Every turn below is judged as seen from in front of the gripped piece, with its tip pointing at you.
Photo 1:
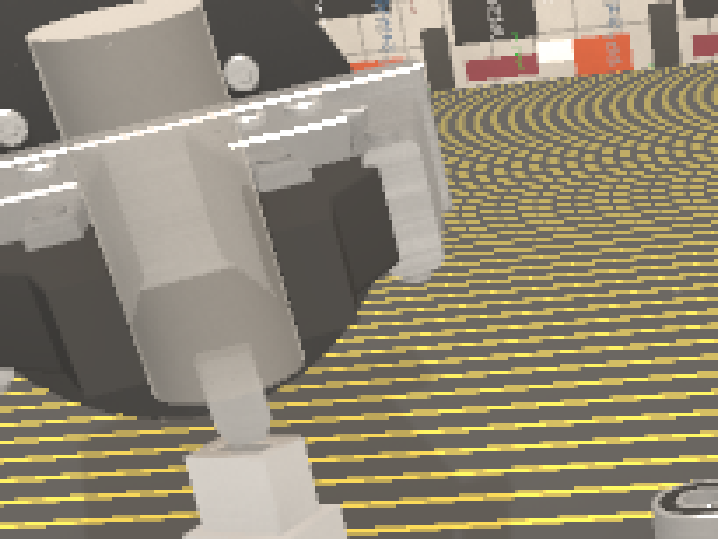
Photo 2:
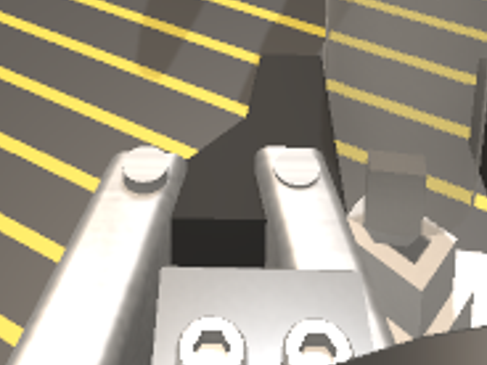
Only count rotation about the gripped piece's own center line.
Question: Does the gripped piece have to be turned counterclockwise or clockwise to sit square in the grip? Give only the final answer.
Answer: Clockwise
